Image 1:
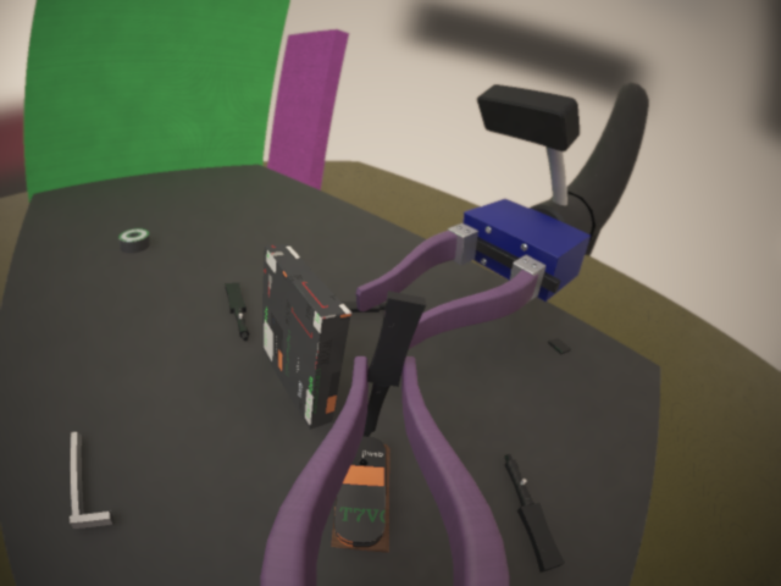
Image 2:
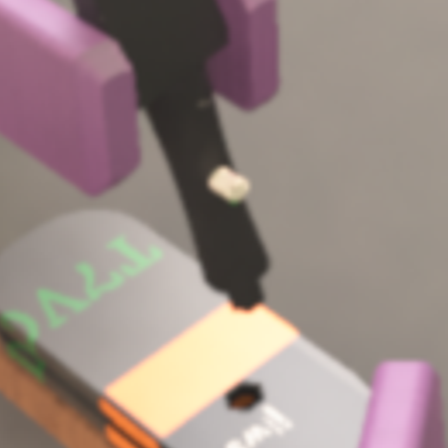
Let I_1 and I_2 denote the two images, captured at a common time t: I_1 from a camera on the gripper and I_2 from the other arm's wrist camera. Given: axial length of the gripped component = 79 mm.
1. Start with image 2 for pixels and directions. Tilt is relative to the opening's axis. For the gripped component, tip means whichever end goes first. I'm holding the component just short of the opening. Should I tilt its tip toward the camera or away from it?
Toward the camera.
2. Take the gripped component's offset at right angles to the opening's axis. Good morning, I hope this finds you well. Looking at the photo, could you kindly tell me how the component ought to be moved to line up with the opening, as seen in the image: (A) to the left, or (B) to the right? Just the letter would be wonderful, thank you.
A
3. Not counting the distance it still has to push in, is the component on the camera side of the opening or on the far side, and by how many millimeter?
On the camera side, 3.5 mm.
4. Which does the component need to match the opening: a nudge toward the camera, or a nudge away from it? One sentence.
It needs a nudge away from the camera.
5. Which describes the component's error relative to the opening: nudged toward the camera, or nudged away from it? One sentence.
It's nudged toward the camera.
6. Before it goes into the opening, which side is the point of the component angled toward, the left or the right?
It's angled toward the right.
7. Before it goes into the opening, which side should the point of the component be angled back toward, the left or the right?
It should be angled back toward the left.
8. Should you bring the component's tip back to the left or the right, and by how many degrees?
The left, 6.9°
